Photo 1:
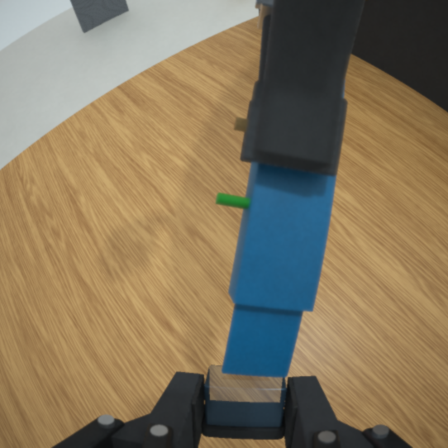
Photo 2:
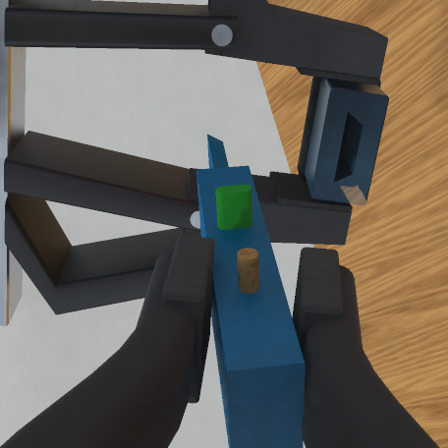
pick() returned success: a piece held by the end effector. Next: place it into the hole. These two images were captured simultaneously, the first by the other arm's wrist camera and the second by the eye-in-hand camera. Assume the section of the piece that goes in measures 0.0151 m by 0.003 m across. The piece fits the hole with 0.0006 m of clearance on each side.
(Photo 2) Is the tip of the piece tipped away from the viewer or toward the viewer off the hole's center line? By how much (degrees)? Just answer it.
11.1° toward

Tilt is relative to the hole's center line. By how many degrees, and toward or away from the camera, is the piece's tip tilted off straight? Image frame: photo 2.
11.1 degrees, toward the camera.

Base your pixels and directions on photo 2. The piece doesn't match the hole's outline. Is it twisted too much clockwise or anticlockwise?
anticlockwise

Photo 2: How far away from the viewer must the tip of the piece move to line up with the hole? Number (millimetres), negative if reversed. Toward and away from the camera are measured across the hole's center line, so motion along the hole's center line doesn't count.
+9.7

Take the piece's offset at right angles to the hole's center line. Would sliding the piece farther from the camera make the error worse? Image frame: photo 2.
No

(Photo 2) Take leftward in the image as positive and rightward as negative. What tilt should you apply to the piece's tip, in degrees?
-4.0°

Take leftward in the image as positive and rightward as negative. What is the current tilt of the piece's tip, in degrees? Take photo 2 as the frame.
4.0°

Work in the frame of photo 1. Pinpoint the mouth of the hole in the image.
[245, 376]

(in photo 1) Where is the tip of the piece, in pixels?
[253, 373]

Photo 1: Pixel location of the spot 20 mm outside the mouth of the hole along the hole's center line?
[248, 326]

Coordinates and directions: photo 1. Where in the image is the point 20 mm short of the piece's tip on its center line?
[271, 290]

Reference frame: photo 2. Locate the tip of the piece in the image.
[216, 166]

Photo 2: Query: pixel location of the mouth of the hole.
[349, 148]

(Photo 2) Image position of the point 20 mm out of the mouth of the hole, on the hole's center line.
[362, 174]

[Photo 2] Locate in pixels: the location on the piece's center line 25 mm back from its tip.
[229, 230]

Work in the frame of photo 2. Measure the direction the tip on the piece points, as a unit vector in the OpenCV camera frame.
[-0.15, -0.55, 0.82]

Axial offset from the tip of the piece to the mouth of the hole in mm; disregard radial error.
23.2 mm

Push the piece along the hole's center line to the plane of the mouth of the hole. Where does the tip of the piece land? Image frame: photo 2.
[219, 137]

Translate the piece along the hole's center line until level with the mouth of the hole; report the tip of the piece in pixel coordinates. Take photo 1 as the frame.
[249, 439]

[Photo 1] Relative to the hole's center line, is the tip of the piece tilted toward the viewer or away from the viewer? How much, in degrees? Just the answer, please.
8.0° toward

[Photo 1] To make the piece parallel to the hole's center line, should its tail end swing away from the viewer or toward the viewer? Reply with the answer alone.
toward
